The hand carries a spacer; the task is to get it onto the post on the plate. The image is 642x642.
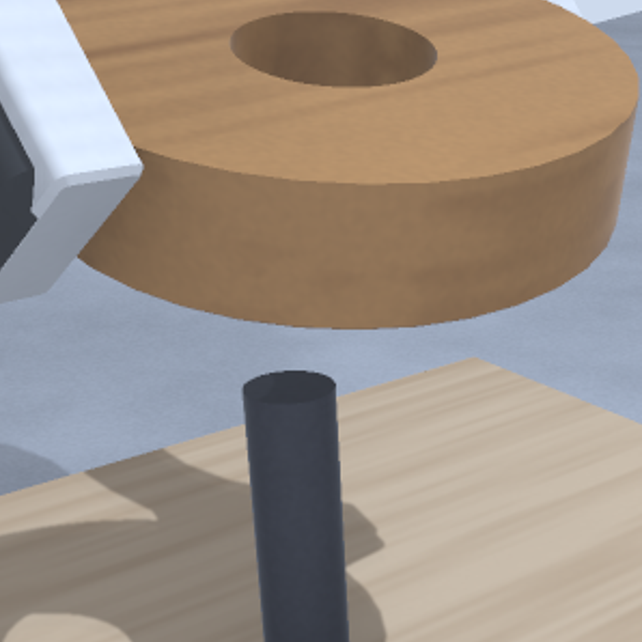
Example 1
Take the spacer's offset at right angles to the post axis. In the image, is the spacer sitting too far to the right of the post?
Yes
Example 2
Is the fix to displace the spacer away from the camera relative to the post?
No
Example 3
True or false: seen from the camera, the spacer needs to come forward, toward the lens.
True
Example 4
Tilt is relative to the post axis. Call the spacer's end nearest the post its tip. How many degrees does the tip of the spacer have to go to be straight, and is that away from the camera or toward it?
13.1°, toward the camera
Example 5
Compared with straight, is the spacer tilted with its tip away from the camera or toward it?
It's tilted with its tip away from the camera.
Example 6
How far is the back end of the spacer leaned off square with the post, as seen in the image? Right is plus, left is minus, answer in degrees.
4.1°
